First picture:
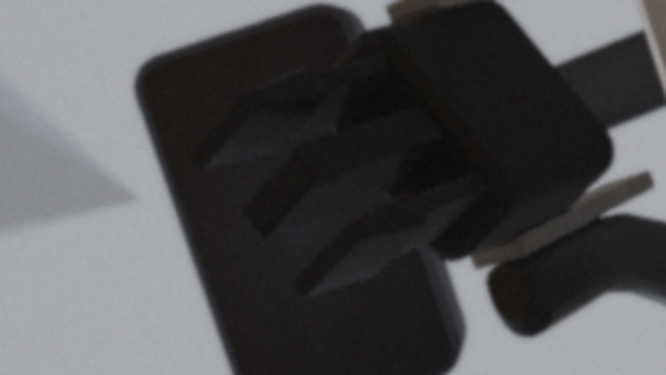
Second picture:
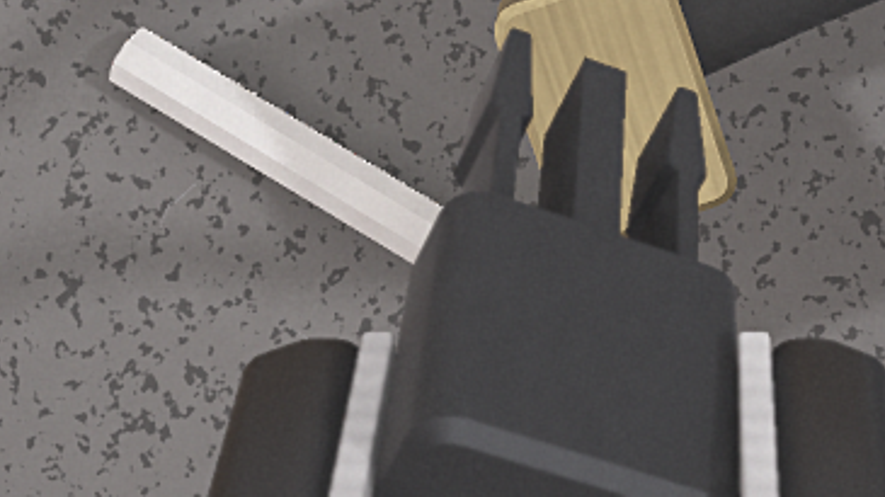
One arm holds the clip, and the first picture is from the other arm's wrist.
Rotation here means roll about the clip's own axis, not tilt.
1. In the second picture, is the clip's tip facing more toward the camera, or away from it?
away
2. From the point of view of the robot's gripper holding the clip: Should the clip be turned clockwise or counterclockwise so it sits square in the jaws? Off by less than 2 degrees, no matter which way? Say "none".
counterclockwise
